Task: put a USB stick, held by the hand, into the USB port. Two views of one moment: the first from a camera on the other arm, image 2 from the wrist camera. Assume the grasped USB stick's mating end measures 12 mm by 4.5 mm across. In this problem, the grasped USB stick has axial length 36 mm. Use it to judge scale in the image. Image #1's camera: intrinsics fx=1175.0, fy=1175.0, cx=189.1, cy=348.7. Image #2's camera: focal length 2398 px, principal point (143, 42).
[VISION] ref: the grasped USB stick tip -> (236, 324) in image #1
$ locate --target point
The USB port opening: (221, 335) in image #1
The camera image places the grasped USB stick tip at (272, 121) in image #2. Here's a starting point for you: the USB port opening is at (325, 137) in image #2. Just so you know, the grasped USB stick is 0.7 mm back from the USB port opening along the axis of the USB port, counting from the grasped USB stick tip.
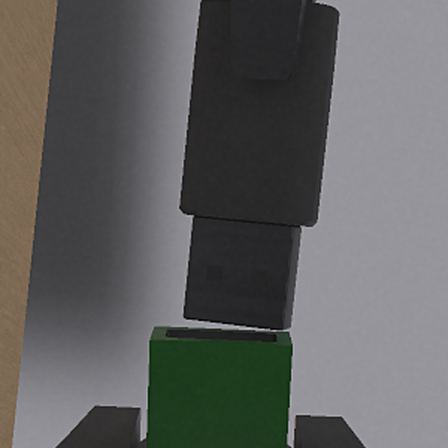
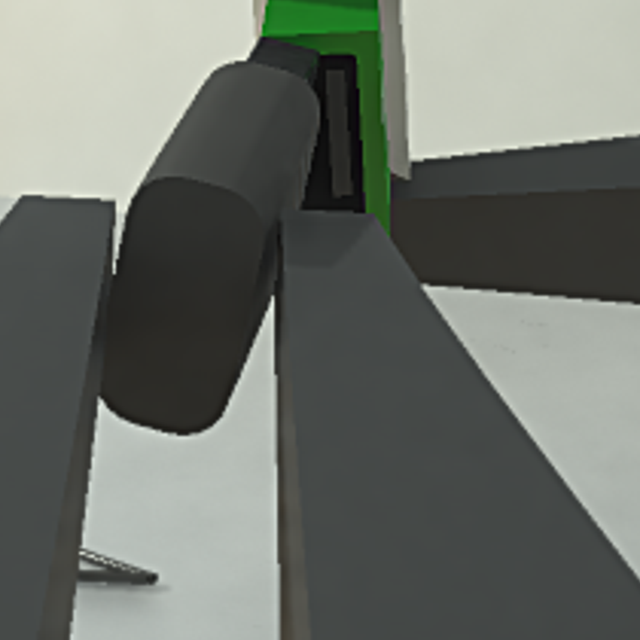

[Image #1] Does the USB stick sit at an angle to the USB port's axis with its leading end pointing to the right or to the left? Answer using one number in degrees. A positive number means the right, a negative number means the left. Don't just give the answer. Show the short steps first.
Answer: Leading end at (236, 324)
20 mm back along its center line: (254, 150)
If it were straight, that would be at (245, 149)
The difference has a component of 10.1 px to the right
At about 8.82 px/mm, that's 10.1 / 8.82 = 1.1 mm
Its tail end leans asin(1.1 / 20) = 3° that way, so its leading end points to the left
Answer: -3

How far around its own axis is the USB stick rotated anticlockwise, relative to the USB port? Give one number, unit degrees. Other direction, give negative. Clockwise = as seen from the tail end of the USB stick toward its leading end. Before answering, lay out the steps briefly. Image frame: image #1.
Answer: Across its leading end, its midline runs from (187, 318) to (287, 330)
Matched to the USB port, that would run from (185, 318) to (288, 329)
So it's rolled about 16° clockwise
Answer: -16

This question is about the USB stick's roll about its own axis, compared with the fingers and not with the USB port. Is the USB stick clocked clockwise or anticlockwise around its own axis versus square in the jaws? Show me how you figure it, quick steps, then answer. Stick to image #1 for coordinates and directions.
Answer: Across its leading end, its midline runs from (187, 318) to (287, 330)
Square in the fingers, that would run from (185, 318) to (288, 329)
So it's rolled about 9° clockwise
Answer: clockwise

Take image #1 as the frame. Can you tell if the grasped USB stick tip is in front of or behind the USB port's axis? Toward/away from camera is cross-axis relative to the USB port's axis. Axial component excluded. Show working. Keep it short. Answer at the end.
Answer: Image #1: leading end at (236, 324), USB port at (221, 335)
Image #2: leading end at (272, 121), USB port at (325, 137)
Let g be the gap along the axis, d the offset away from image #1's camera, and s the offset to the right in image #1
s ≈ 1.7 mm
In image #1 it looks 1.4 mm out along the axis: 0.98 g + 0.19 d = 1.4
In image #2 it looks -3.8 mm across the axis (right is positive): -0.99 d - 0.12 s = -3.8
Solving: g = 0.7 mm, d = 3.6 mm
Answer: behind

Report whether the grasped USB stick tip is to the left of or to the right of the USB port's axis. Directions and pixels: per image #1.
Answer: right

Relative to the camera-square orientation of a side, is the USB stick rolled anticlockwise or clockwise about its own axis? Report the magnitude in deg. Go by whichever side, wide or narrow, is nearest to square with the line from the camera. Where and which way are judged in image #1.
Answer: clockwise, 14°

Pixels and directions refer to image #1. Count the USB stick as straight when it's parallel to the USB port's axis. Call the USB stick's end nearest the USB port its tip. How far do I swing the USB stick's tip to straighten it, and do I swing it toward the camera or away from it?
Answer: 6°, away from the camera

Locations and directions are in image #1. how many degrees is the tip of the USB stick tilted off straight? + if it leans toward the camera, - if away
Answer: +6°
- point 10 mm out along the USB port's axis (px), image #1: (225, 247)
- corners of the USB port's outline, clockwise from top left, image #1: (167, 328), (276, 333), (277, 342), (164, 337)
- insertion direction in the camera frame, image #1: [-0.04, 0.98, 0.20]
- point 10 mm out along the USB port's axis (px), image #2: (322, 190)
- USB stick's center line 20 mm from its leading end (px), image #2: (225, 214)
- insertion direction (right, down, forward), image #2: [0.10, -0.31, 0.94]
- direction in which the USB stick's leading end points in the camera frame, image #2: [0.20, -0.26, 0.94]
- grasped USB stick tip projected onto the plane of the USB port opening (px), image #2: (273, 117)
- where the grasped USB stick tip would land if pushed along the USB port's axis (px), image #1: (236, 330)

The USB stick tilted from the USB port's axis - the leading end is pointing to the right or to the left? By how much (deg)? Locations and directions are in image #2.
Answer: right, 6°

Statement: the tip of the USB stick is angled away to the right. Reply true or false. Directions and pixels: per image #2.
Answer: true
